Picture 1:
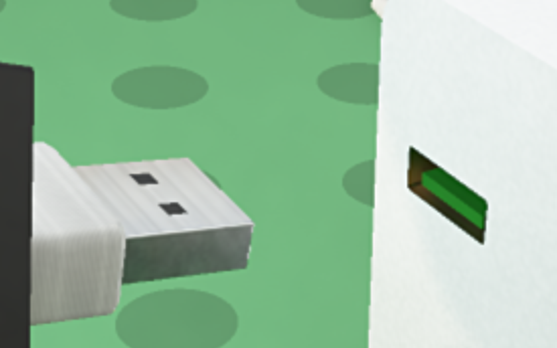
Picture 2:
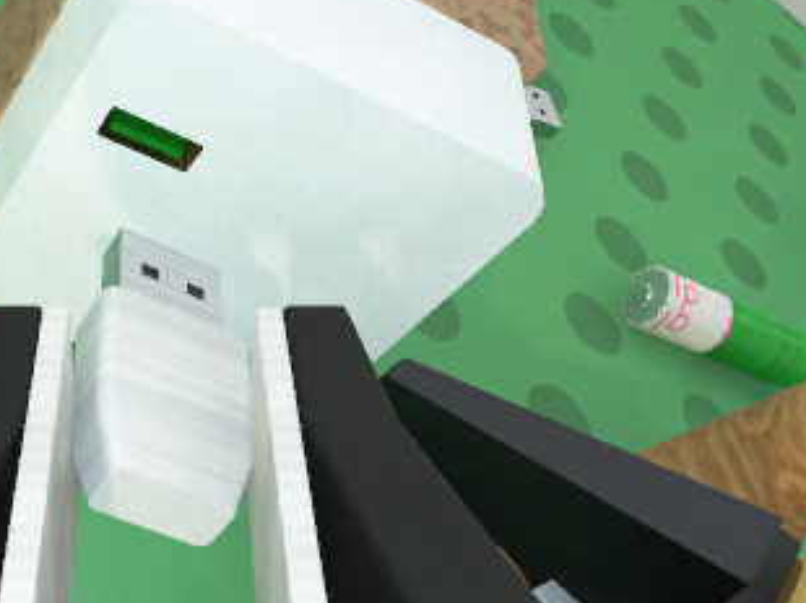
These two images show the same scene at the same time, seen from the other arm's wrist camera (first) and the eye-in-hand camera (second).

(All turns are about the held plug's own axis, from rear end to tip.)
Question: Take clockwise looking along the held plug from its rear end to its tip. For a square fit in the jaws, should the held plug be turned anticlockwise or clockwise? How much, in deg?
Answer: 28.9 degrees anticlockwise
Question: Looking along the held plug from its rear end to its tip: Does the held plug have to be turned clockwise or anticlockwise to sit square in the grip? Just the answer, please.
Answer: Anticlockwise
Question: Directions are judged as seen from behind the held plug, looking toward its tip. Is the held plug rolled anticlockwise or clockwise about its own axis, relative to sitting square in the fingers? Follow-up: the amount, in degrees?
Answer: 28.9 degrees clockwise
